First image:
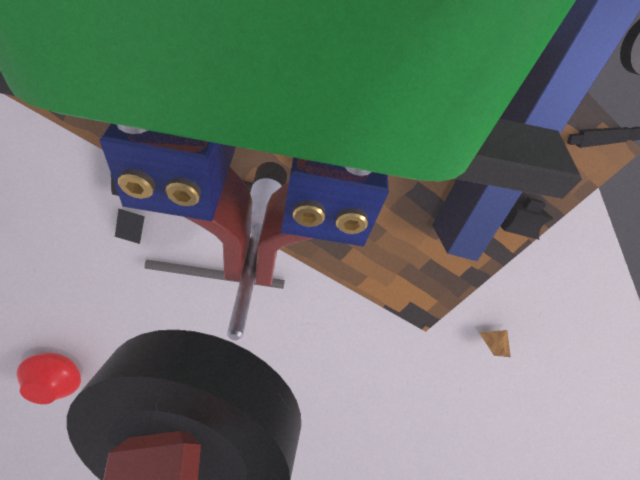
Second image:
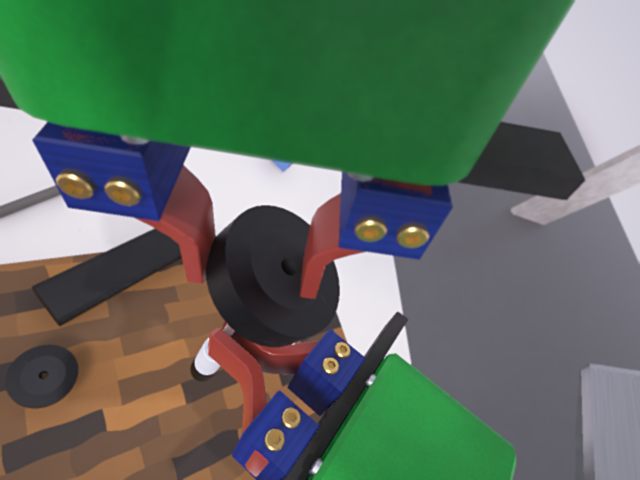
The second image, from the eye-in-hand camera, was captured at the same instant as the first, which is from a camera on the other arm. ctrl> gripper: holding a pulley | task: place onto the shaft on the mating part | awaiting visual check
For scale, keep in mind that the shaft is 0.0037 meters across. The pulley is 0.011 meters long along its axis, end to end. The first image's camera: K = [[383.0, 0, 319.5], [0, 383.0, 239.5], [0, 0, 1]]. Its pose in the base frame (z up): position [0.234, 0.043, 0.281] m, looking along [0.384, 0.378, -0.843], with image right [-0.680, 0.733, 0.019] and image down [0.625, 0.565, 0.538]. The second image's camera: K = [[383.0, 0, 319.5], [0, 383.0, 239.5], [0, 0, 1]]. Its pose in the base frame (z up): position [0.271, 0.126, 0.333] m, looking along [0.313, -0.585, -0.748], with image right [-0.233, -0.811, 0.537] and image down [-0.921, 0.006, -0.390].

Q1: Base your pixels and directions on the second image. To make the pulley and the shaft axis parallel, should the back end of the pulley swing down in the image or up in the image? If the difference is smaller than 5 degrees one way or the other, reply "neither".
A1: neither

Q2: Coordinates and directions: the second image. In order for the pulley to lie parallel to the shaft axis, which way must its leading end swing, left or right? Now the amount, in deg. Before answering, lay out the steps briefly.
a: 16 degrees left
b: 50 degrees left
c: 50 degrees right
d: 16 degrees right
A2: Leading end at [265, 281]
10 mm back along its center line: [286, 268]
If it were straight, that would be at [277, 264]
The difference has a component of 9.7 px right
At about 3.47 px/mm, that's 9.7 / 3.47 = 2.8 mm
Its back end leans asin(2.8 / 10) = 16° that way, so its leading end points left
=> d

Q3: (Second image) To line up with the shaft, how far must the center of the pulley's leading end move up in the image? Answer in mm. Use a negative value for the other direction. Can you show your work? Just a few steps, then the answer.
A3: Leading end at [265, 281], shaft at [243, 308]
Gap along the axis ≈ 15.8 mm
Pushed straight on, it lands at [250, 303]
Its miss has a component of 6.0 px up in the image
Scale that way ≈ 2.82 px/mm
Offset = 6.0 / 2.82 = 2.1 mm
=> -2.1

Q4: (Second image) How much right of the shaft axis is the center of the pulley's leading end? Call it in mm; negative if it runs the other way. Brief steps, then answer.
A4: Leading end at [265, 281], shaft at [243, 308]
Gap along the axis ≈ 15.8 mm
Pushed straight on, it lands at [250, 303]
Its miss has a component of 5.9 px right
Scale that way ≈ 3.05 px/mm
Offset = 5.9 / 3.05 = 1.9 mm
=> +1.9
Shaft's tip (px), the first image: [234, 337]
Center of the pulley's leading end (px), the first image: [203, 404]
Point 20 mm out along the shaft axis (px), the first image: [213, 429]
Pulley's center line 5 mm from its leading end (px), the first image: [192, 427]
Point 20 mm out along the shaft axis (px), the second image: [263, 279]
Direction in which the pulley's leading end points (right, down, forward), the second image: [-0.66, 0.43, 0.62]
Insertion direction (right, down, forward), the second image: [-0.42, 0.54, 0.73]
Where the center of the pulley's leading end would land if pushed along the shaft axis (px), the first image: [221, 335]

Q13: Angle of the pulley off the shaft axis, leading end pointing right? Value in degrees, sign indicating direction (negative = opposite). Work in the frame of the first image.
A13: +10

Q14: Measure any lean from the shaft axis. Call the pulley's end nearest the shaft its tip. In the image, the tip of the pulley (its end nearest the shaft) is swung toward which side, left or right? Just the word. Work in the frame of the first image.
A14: right
